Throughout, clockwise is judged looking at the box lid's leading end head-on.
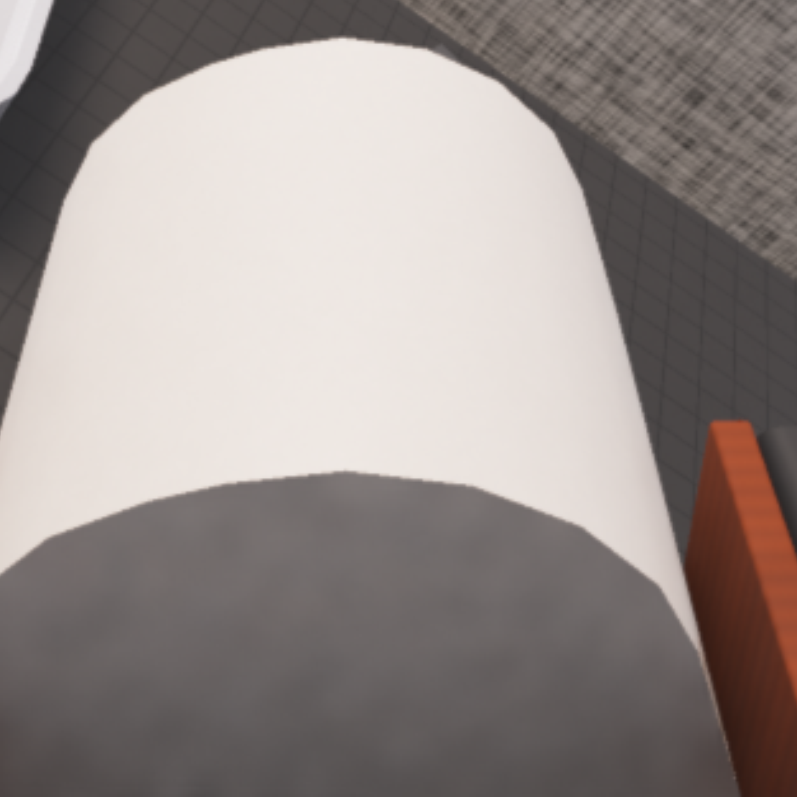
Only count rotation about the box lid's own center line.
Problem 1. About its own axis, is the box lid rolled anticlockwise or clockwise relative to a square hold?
clockwise
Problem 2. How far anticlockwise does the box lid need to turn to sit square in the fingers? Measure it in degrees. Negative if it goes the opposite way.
17
